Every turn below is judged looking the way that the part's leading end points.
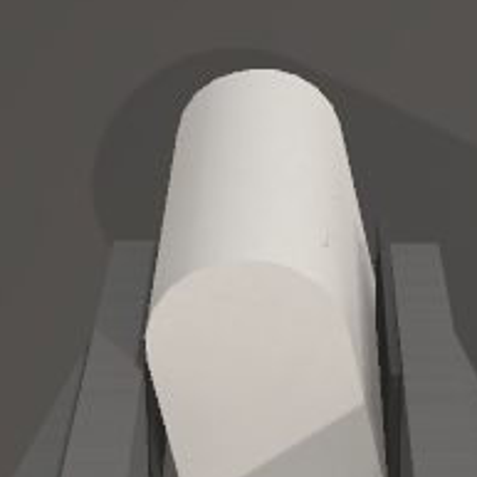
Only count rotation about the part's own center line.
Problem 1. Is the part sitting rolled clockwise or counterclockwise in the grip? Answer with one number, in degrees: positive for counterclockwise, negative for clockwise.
11.7
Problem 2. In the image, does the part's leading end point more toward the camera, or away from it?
Away
